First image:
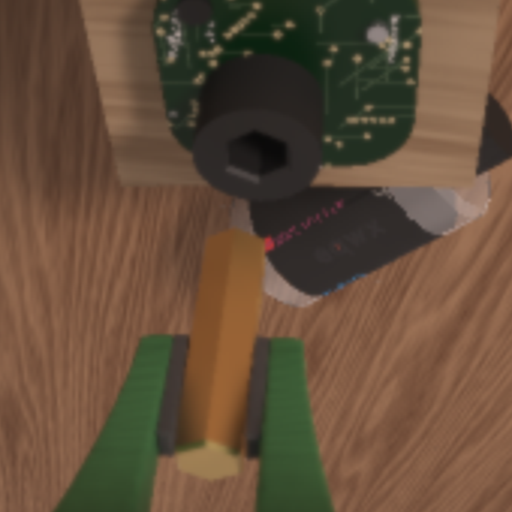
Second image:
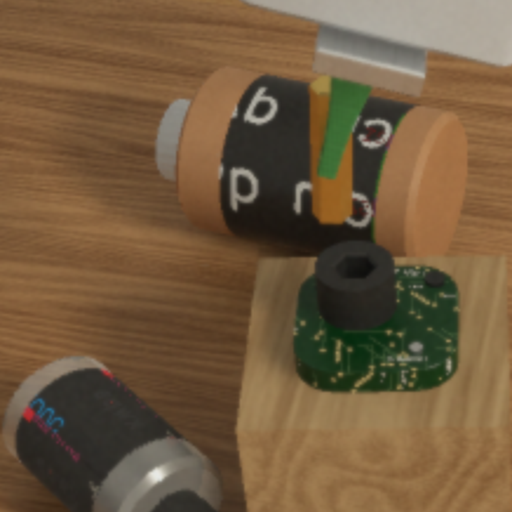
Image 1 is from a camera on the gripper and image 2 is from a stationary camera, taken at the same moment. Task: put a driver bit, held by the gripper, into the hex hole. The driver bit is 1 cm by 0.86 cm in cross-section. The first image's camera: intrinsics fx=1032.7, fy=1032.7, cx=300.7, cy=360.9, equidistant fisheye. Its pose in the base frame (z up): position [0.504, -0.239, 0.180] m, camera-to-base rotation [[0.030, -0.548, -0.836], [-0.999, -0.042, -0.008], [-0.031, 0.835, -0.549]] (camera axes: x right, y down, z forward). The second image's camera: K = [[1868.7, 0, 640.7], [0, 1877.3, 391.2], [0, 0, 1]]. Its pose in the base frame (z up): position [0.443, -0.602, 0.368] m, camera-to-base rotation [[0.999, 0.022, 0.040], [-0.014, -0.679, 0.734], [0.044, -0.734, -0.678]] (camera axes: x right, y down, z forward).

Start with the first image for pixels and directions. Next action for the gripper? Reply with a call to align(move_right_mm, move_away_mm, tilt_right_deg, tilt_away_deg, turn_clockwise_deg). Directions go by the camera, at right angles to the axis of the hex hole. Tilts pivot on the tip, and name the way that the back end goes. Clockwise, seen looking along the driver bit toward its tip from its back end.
align(1.8, -5.0, 2, 3, -1)
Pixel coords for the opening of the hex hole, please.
[256, 157]
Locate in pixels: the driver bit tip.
[237, 247]
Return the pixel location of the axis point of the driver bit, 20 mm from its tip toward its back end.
[222, 354]
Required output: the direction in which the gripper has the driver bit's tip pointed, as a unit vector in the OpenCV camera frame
[0.06, -0.80, 0.59]
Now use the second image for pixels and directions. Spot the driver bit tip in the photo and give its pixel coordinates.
[332, 214]
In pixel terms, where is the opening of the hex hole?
[354, 265]
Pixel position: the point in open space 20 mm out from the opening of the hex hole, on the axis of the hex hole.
[349, 201]
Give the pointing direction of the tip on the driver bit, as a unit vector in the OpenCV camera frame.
[-0.10, 0.75, 0.65]
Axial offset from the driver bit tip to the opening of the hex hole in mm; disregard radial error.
14.2 mm
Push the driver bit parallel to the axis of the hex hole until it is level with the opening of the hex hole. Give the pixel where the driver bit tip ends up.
[336, 259]
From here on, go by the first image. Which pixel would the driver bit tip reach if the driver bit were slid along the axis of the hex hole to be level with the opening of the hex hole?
[243, 178]
